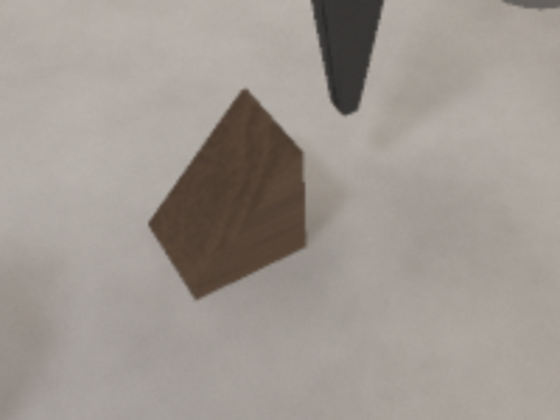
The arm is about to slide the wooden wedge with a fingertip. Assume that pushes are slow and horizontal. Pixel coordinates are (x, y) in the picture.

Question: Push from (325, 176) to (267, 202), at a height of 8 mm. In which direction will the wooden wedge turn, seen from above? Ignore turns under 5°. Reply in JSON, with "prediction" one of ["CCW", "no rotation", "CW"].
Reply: {"prediction": "no rotation"}
